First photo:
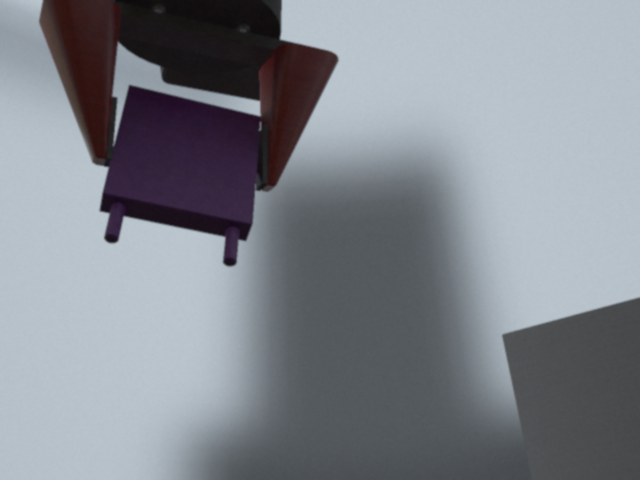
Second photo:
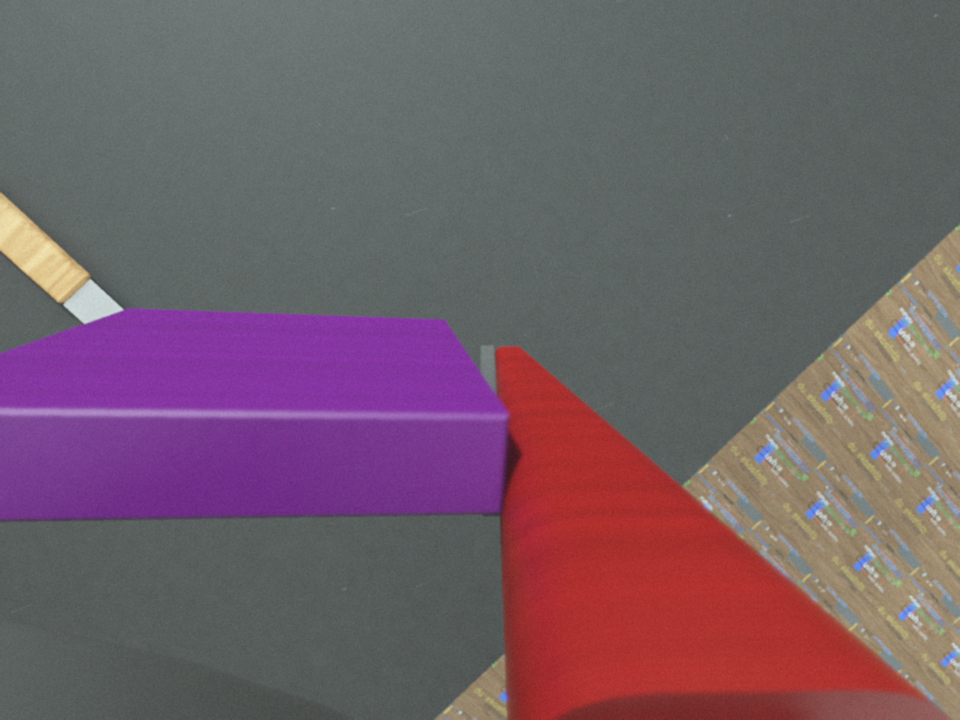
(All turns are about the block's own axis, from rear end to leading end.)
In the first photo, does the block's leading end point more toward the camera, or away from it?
toward
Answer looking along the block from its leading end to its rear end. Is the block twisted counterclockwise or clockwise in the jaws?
counterclockwise
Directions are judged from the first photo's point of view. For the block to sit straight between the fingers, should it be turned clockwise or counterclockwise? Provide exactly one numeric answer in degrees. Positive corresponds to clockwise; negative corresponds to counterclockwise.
4
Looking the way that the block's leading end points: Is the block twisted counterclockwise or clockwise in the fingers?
clockwise
